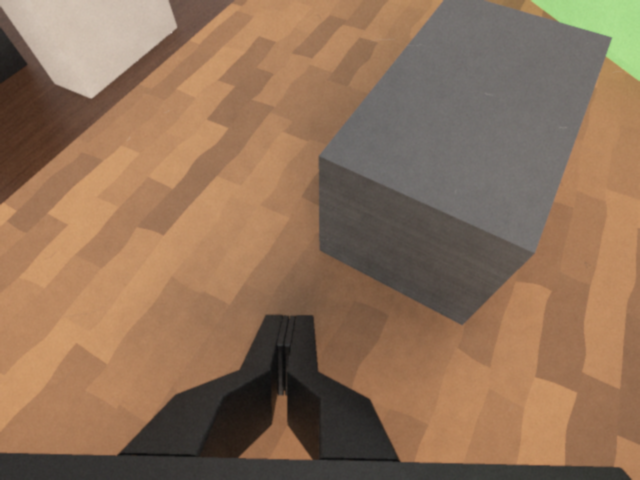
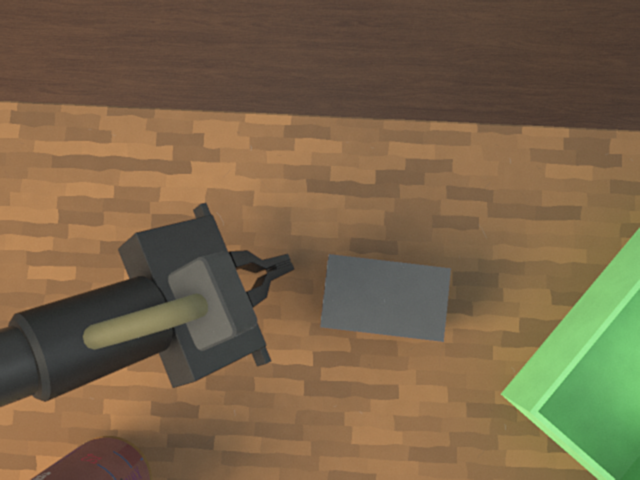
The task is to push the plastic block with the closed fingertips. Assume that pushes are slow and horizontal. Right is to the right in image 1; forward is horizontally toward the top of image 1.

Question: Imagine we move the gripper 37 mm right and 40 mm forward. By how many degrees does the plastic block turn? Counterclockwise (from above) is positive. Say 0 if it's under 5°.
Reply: 0

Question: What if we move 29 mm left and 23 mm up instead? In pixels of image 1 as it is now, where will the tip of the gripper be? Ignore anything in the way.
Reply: [167, 312]
